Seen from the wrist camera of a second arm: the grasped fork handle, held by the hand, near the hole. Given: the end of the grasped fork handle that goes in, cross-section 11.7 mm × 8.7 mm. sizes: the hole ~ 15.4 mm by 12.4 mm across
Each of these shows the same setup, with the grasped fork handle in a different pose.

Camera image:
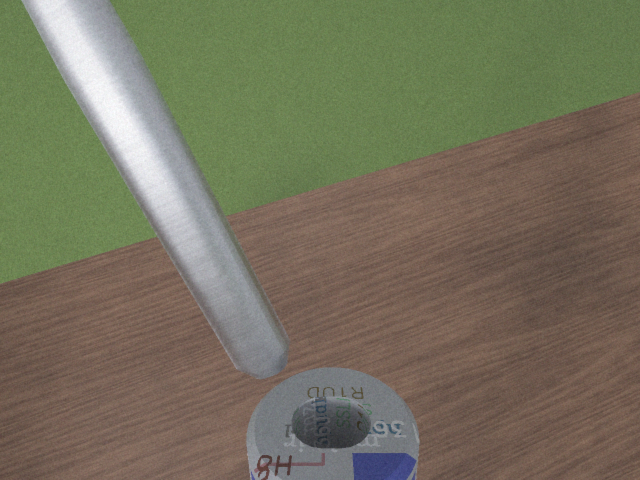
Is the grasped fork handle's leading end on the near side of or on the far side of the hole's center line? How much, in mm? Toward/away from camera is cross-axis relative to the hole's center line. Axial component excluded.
Far side, 5.6 mm

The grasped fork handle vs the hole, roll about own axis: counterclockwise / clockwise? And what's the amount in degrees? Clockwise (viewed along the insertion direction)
0 degrees

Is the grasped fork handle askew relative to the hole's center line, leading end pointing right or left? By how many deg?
Right, 22 degrees

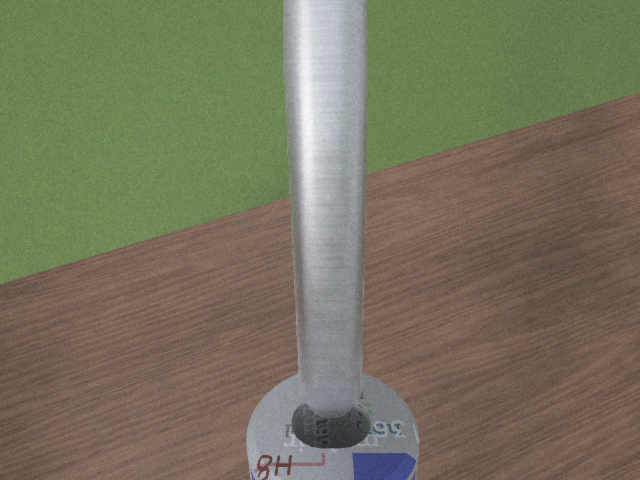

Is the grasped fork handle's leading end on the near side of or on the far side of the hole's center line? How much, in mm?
0.0 mm

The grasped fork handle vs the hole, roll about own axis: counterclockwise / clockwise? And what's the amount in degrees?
0 degrees

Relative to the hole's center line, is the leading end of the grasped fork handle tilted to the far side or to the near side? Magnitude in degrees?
0 degrees

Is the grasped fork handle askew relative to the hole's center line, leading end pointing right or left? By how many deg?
0 degrees

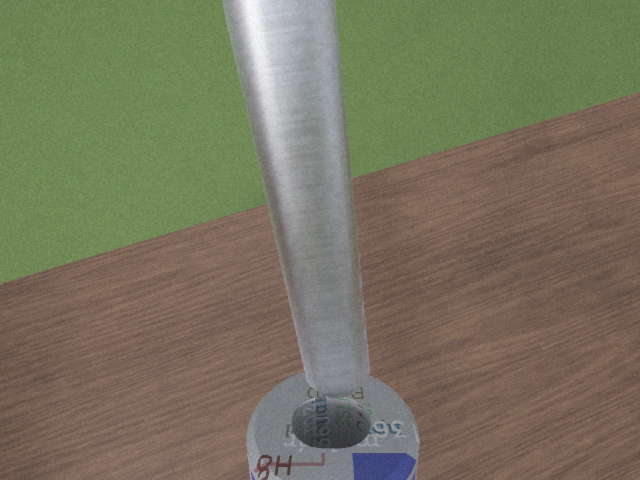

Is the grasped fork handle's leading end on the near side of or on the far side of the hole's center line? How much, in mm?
Near side, 0.1 mm

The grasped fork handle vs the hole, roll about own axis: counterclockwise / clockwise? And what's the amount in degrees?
Counterclockwise, 4 degrees

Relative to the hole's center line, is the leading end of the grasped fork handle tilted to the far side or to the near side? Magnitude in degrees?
Far side, 10 degrees

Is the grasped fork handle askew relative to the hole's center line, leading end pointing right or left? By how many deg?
Right, 6 degrees

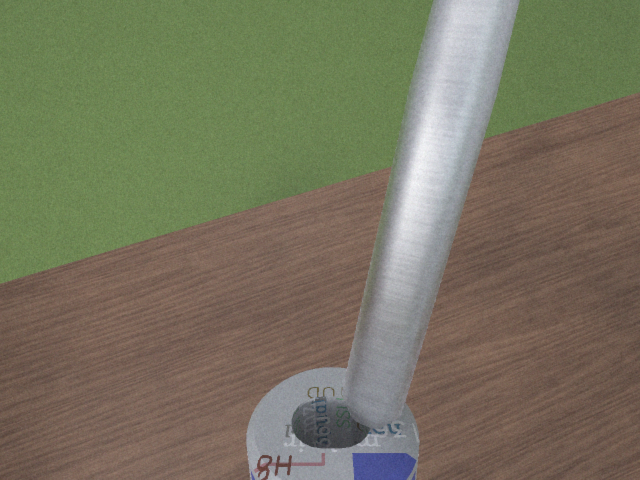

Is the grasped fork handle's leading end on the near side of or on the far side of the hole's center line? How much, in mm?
Far side, 0.7 mm

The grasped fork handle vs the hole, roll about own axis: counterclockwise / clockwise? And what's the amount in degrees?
Clockwise, 17 degrees

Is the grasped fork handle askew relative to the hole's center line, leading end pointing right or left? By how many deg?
Left, 10 degrees

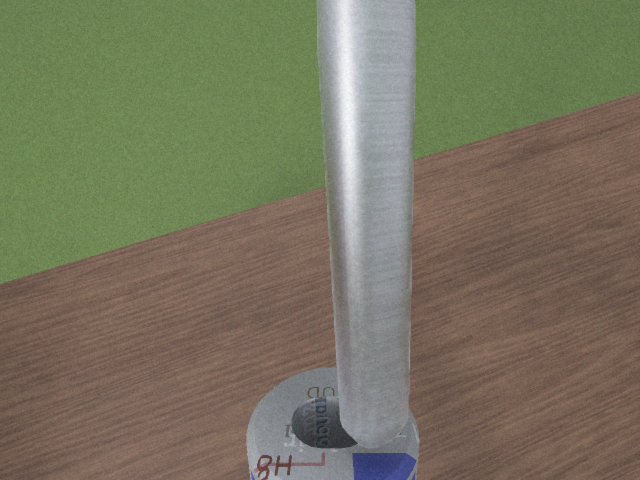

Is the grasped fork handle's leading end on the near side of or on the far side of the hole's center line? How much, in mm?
Near side, 5.9 mm

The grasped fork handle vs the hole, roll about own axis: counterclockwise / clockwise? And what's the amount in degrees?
Counterclockwise, 23 degrees

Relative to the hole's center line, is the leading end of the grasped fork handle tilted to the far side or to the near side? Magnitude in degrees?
Far side, 1 degree

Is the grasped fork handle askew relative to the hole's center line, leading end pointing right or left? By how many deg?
Right, 3 degrees

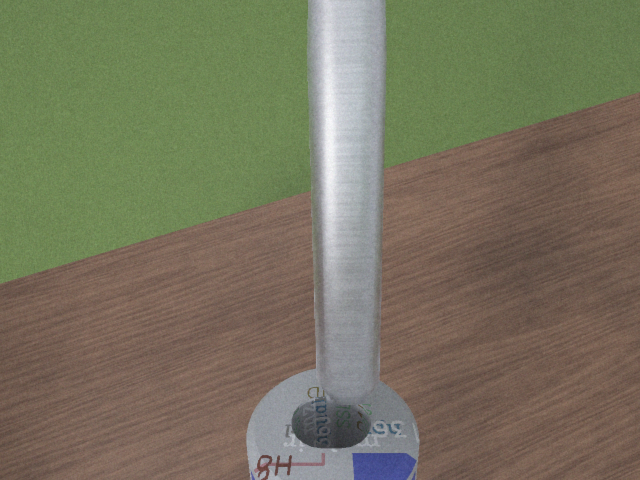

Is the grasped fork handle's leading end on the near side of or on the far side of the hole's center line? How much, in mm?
Far side, 0.2 mm

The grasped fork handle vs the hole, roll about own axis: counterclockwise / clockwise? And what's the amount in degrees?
0 degrees

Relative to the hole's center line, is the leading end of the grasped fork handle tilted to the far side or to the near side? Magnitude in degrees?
Near side, 4 degrees

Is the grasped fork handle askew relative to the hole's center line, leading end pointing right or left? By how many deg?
0 degrees

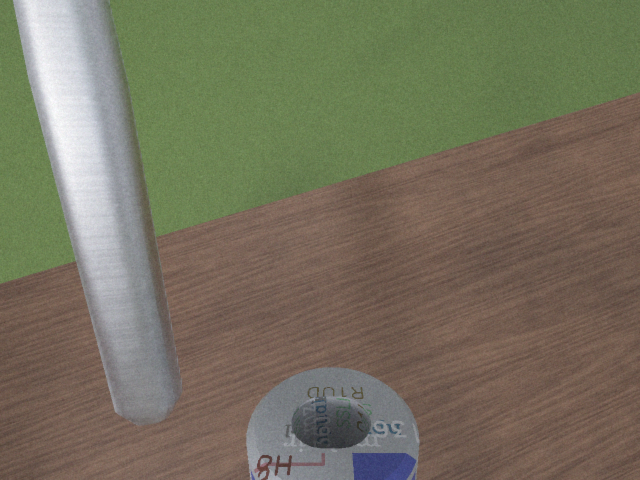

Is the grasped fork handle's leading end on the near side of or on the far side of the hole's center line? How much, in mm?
Far side, 10.7 mm

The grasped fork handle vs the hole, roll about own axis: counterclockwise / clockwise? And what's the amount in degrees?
Counterclockwise, 13 degrees

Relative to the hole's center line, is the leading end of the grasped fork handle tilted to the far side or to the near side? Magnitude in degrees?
0 degrees

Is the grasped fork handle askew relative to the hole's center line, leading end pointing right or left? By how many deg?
0 degrees

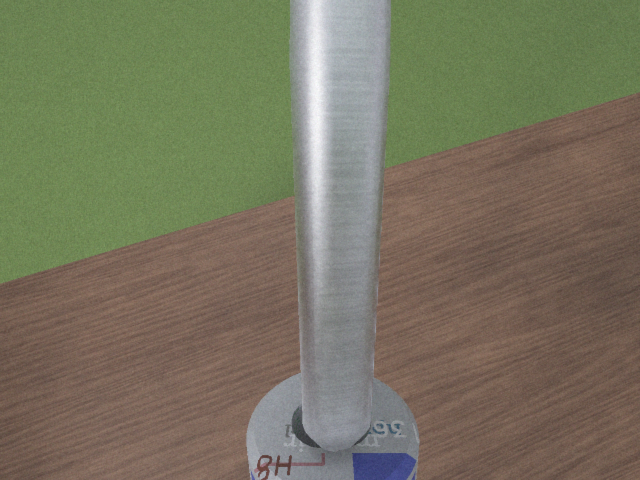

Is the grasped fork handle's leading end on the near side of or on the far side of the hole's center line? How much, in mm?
Near side, 5.7 mm

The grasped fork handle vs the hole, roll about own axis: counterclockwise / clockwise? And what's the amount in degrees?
Counterclockwise, 11 degrees

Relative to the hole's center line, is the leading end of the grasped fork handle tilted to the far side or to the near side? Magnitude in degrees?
Far side, 2 degrees

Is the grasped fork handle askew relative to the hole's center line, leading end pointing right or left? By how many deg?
Left, 1 degree
